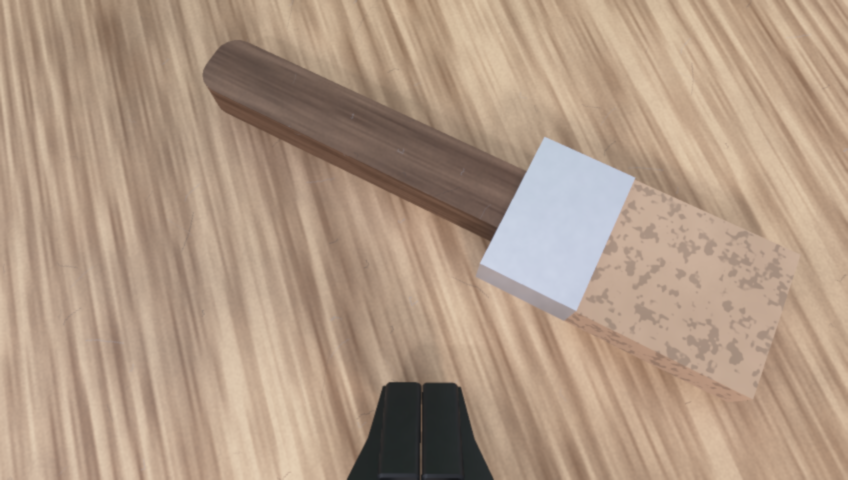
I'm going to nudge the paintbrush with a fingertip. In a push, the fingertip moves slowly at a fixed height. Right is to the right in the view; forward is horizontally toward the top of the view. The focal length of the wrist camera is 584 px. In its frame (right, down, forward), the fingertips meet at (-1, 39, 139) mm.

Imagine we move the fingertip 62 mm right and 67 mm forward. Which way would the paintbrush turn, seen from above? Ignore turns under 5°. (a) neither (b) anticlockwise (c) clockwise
b
